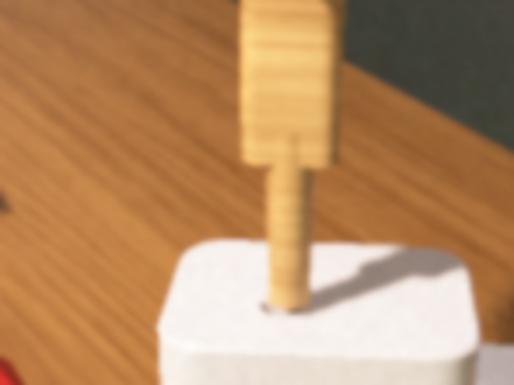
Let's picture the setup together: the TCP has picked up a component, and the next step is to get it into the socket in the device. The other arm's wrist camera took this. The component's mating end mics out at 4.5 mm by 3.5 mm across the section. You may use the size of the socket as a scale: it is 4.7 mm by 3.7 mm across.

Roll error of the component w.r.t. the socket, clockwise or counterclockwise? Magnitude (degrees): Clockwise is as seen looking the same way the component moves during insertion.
Can't tell exactly from this view: somewhere between 31.0° clockwise and 6.0° counterclockwise. I'd look again from closer, or from another side.
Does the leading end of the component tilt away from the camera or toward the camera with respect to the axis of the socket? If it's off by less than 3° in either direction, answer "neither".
neither
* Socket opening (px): (281, 306)
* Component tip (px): (289, 300)
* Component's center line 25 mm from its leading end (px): (292, 49)
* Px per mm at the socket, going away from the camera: 4.4
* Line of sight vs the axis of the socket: 63.9°
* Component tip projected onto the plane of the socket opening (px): (288, 310)
